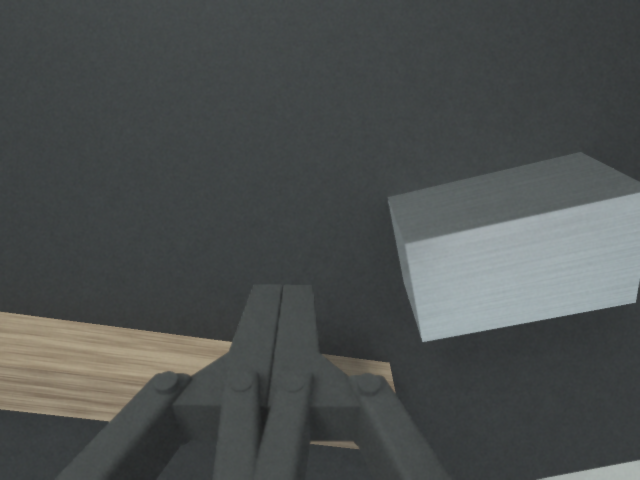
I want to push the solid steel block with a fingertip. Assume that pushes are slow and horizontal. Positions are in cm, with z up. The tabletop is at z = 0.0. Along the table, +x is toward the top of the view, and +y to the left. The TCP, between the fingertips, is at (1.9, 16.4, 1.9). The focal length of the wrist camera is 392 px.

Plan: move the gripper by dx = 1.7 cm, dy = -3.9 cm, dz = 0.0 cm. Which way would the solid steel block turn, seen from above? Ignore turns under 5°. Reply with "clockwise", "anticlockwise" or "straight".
clockwise
